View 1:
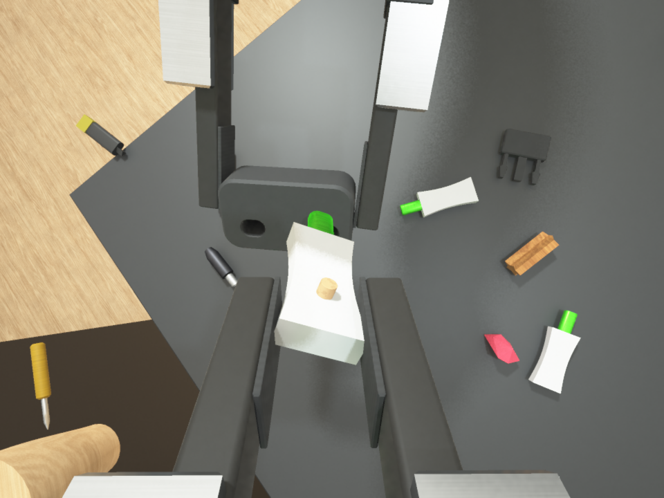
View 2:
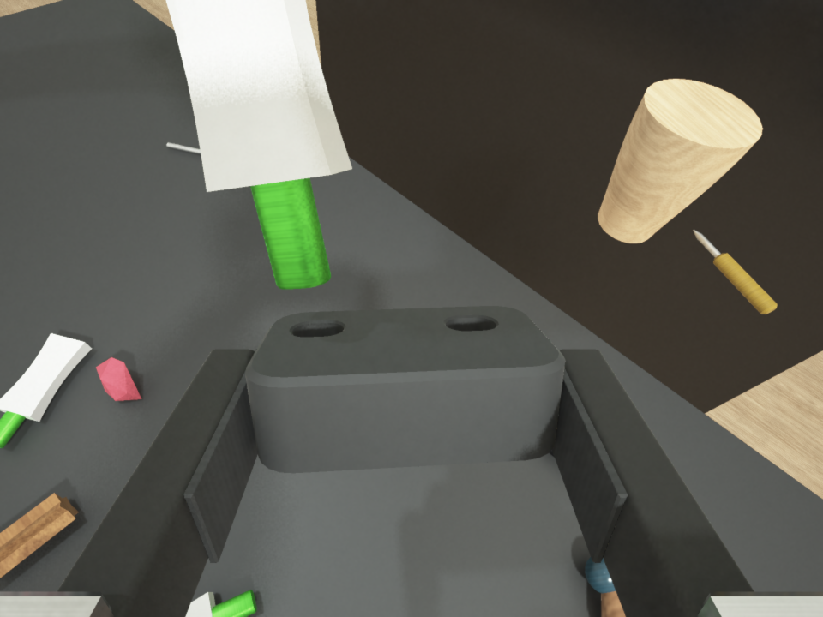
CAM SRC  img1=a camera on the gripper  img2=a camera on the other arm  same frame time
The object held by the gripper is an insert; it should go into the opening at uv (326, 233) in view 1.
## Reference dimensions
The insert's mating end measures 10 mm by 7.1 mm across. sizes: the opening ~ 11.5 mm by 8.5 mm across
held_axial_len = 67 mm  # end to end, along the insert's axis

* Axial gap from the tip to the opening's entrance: 15.1 mm
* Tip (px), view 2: (304,282)
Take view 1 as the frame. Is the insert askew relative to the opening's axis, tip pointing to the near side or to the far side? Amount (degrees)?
Far side, 2°
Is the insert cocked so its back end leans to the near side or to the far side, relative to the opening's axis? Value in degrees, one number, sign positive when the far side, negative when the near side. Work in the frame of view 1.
-2
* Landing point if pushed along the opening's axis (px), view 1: (325,204)
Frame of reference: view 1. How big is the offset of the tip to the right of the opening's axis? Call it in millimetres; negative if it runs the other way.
-4.0
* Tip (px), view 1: (320,219)
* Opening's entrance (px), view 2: (317,328)
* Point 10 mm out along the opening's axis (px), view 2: (314,285)
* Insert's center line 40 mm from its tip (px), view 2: (242,26)
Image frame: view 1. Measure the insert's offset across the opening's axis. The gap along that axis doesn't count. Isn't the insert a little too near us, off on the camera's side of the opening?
Yes
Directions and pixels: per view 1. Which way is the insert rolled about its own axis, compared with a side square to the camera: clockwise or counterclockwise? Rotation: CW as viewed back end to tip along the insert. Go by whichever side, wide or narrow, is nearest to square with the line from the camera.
Clockwise
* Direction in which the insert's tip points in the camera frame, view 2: [0.15, 0.92, 0.36]
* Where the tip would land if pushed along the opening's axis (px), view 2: (311,357)
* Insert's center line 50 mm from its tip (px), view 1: (319,298)
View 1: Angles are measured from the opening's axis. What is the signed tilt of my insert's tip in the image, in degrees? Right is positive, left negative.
-7°
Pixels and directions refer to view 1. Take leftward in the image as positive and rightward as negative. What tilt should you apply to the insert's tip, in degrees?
-7°
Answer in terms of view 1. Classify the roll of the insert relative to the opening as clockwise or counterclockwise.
Clockwise
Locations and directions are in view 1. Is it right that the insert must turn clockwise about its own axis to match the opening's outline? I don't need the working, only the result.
No
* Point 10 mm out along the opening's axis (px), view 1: (323,244)
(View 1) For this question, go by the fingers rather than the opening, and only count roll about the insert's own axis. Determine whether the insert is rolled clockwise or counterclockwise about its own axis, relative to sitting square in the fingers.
Clockwise
